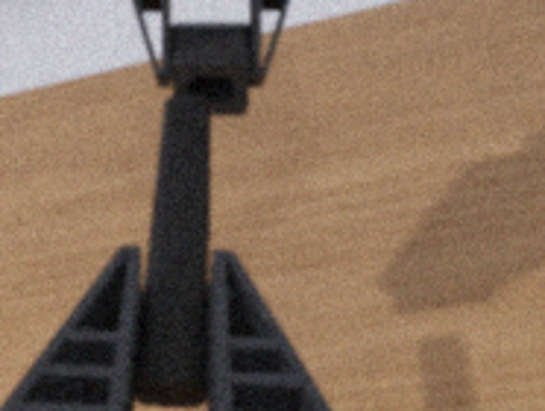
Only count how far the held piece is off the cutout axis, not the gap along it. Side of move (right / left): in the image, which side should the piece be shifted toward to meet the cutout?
Right
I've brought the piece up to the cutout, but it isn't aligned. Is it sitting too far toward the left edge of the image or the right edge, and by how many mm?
The left edge, 5.7 mm
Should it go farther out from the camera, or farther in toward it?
Farther out from the camera, 1.6 mm.
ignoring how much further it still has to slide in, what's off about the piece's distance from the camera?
it's too close
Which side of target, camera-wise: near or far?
Near.
